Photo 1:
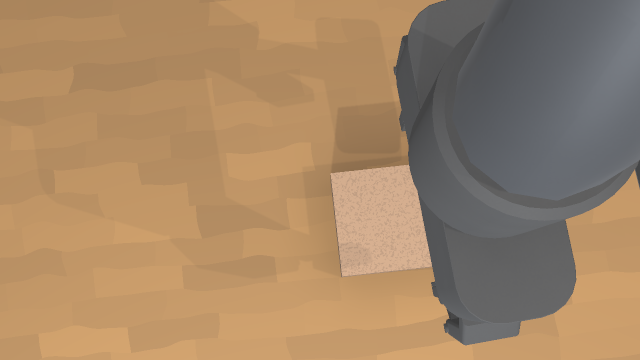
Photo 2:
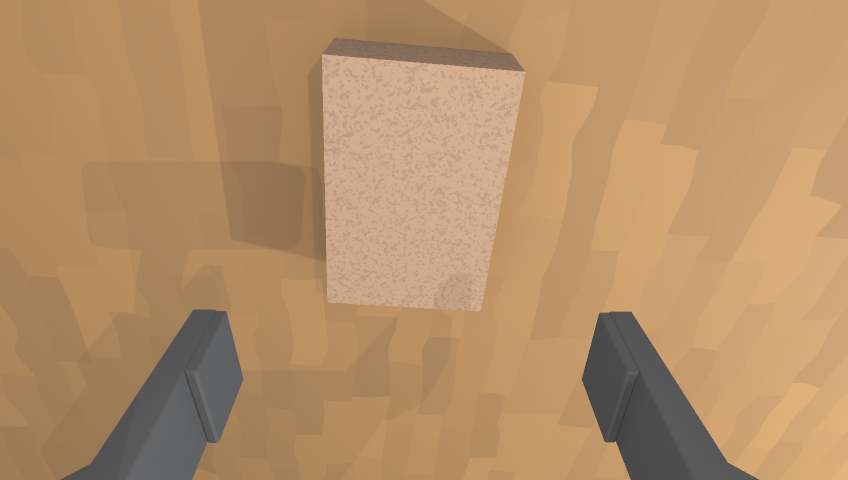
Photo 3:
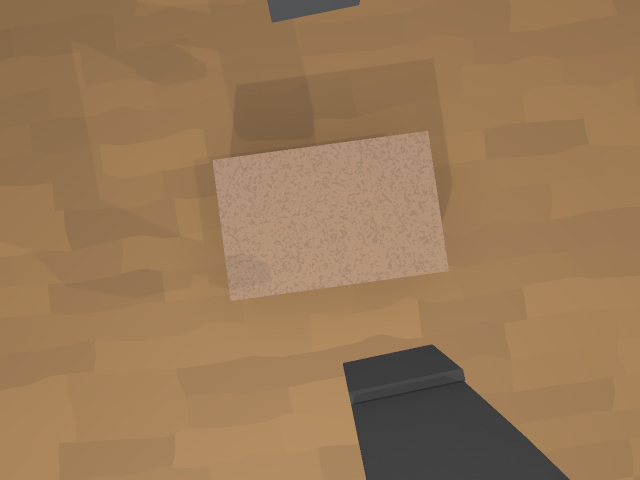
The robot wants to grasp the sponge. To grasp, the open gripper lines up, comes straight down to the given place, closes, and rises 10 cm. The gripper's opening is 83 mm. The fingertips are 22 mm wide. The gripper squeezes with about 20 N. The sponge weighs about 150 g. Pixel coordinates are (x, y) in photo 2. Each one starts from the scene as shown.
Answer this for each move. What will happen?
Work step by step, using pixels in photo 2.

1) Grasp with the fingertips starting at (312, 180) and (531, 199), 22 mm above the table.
Way in: clear.
The fingers overlap it by 6 mm from their tips.
Width at the pads: 64 mm
Once gripped, the pads press on it head-on.
Weight: about 150 g
Center of mass: (413, 185), 3 mm horizontally from the middle of where it's gripped
The pads can hold that.
Answer: It's held firmly, and lifts cleanly.

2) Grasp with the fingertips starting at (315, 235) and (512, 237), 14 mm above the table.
Way in: clear.
The fingers overlap it by 14 mm from their tips.
Width at the pads: 65 mm
Once gripped, the pads press on it head-on.
Weight: about 150 g
Center of mass: (413, 185), 24 mm horizontally from the middle of where it's gripped
The pads can hold that.
Answer: It's held firmly, and lifts cleanly.

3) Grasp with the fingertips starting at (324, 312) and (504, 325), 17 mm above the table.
Way in: clear.
Between the pads: nothing. They close 4 mm to the side of it.
Answer: The fingers miss it, and close on air.

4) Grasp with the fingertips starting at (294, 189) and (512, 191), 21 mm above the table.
Way in: clear.
The fingers overlap it by 7 mm from their tips.
Width at the pads: 65 mm
Once gripped, the pads press on it head-on.
Weight: about 150 g
Center of mass: (413, 185), 1 mm horizontally from the middle of where it's gripped
The pads can hold that.
Answer: It's held firmly, and lifts cleanly.

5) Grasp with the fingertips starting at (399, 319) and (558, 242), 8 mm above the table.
Way in: clear.
The fingers overlap it by 20 mm from their tips.
They meet a corner or a slope.
That's too steep for friction to hold.
Answer: It slips out as the fingers close.

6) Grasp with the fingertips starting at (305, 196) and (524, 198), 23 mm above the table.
Way in: clear.
The fingers overlap it by 5 mm from their tips.
Width at the pads: 65 mm
Once gripped, the pads press on it head-on.
Weight: about 150 g
Center of mass: (413, 185), 1 mm horizontally from the middle of where it's gripped
The pads can hold that.
Answer: It's held firmly, and lifts cleanly.
